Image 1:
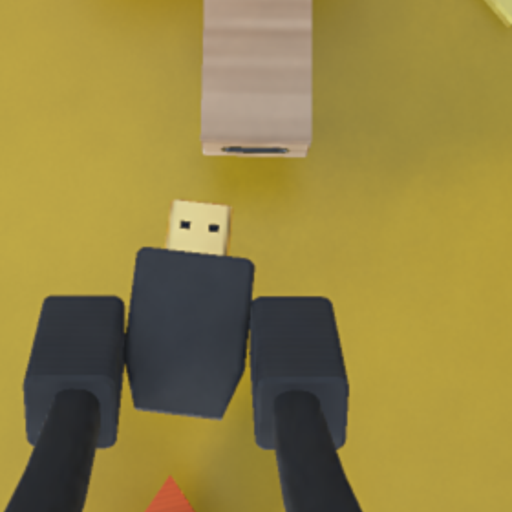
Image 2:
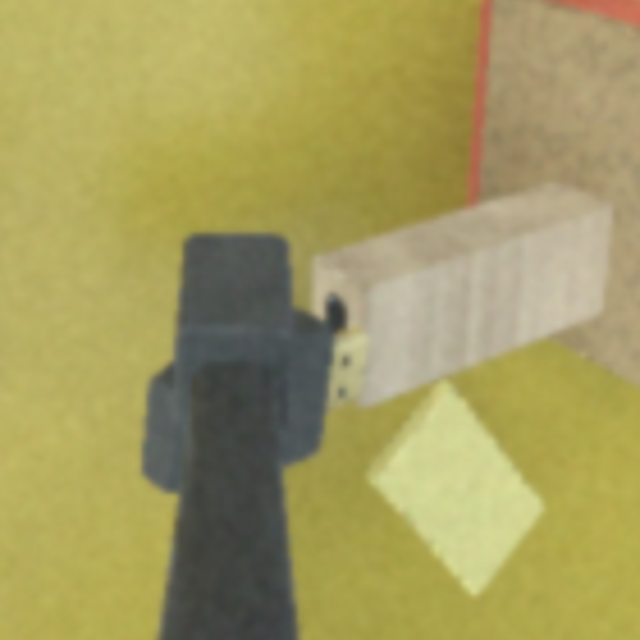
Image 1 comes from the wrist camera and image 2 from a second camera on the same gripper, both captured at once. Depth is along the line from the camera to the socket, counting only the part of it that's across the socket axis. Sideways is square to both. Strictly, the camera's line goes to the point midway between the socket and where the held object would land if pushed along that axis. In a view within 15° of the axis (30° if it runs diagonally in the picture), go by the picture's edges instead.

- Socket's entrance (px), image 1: (255, 150)
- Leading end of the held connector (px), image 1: (202, 203)
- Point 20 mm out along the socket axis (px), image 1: (253, 289)
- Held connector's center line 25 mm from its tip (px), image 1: (179, 402)
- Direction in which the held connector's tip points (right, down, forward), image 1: [0.12, -0.93, 0.34]
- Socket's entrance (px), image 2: (335, 333)
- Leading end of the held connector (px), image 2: (357, 363)
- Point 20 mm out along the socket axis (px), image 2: (195, 383)
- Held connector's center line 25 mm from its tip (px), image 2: (170, 431)
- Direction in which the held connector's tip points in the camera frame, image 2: [0.75, -0.13, 0.65]
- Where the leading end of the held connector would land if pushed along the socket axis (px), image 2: (432, 335)
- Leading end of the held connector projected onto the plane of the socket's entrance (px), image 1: (204, 124)

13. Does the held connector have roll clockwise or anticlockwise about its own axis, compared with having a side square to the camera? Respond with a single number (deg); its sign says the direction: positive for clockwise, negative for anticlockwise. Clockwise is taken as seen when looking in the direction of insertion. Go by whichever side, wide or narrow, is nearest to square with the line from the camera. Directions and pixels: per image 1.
-1

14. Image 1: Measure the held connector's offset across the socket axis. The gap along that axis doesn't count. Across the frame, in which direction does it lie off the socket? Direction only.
left

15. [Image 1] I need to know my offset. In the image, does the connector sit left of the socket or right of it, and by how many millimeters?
Left of it, 7 mm

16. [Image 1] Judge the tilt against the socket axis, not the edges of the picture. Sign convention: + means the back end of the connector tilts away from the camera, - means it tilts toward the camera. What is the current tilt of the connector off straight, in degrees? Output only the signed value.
-6

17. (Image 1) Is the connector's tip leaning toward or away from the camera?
It's leaning away from the camera.

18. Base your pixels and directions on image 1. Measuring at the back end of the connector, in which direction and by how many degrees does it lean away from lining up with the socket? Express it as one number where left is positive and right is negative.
+5°

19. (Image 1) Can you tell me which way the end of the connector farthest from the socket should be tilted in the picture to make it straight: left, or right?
Right

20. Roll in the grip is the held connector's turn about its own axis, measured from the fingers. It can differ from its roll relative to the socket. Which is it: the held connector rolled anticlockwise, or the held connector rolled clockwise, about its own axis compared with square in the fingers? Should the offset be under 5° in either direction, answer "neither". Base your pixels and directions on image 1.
neither

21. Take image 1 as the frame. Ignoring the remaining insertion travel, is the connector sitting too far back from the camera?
No.

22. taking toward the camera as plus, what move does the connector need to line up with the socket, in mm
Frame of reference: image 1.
-16 mm

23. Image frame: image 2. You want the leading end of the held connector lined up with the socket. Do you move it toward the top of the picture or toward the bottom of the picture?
Up

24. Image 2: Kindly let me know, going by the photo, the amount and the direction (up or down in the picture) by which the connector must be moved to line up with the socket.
Up, 4 mm
